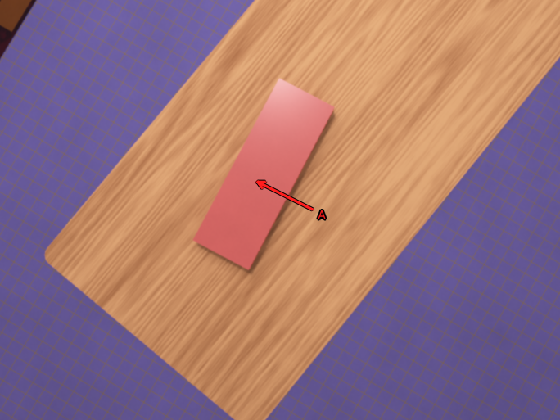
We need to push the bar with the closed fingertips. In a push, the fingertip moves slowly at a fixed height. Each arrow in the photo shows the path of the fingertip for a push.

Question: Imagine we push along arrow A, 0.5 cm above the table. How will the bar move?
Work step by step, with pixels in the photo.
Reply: The push goes from (312, 209) to (257, 182).
In the photo, it goes mostly left.
The center of mass is at (264, 173).
The push's line passes below the center of mass.
Pushing left, below the center of mass, turns it clockwise.
Answer: It slides, and turns clockwise by about 10° (seen from above).
